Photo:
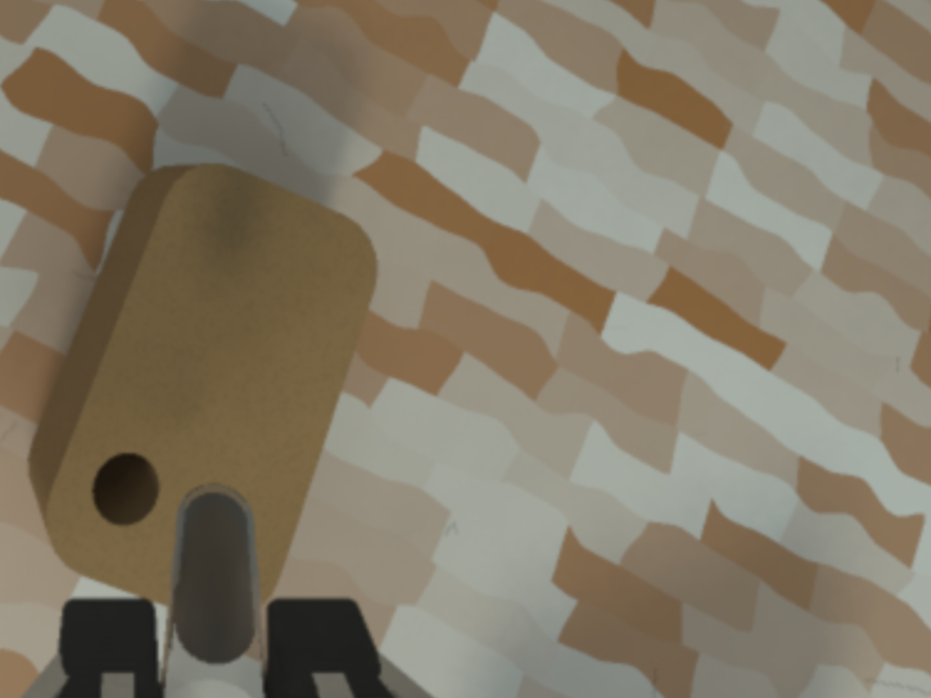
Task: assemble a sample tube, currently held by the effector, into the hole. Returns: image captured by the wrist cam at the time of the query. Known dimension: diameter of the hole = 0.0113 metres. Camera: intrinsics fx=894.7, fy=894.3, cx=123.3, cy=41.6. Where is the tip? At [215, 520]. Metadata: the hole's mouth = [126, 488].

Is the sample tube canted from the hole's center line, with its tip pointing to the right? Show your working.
Tip at [215, 520]
30 mm back along its center line: [214, 657]
If it were straight, that would be at [302, 625]
The difference has a component of 83.9 px to the left
At about 9.03 px/mm, that's 83.9 / 9.03 = 9.3 mm
Its back end leans asin(9.3 / 30) = 18° that way, so its tip points to the right
Final answer: Yes
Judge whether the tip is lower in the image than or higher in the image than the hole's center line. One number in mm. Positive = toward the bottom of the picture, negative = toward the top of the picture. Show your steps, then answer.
Tip at [215, 520], hole at [126, 488]
Gap along the axis ≈ 25.8 mm
Pushed straight in, it lands at [167, 462]
Its miss has a component of 23.5 px toward the top of the picture
Scale that way ≈ 6.42 px/mm
Offset = 23.5 / 6.42 = 3.7 mm
Final answer: -3.7
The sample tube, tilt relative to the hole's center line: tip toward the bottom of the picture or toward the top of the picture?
Up
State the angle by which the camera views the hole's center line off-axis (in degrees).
22 deg
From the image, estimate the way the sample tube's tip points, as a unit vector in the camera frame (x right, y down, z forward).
[0.11, 0.05, 0.99]
